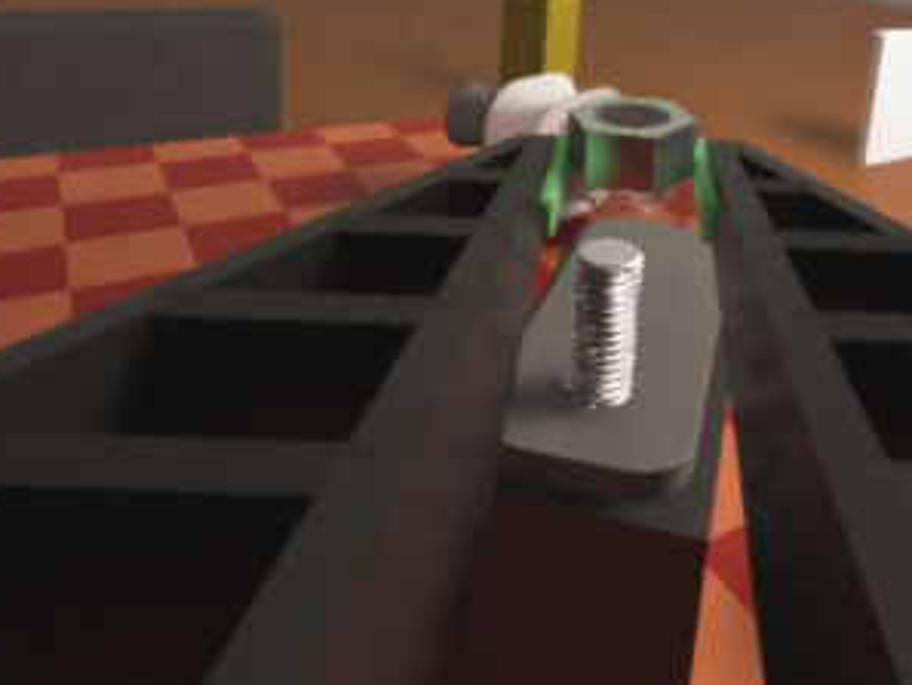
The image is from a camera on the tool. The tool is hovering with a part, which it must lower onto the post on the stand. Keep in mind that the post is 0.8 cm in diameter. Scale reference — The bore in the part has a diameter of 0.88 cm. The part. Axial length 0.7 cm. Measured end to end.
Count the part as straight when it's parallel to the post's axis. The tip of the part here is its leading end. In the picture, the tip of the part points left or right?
right

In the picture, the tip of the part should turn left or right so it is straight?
left

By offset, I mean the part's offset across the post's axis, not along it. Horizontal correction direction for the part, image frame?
left

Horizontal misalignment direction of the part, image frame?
right

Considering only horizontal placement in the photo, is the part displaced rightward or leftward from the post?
It's displaced rightward.
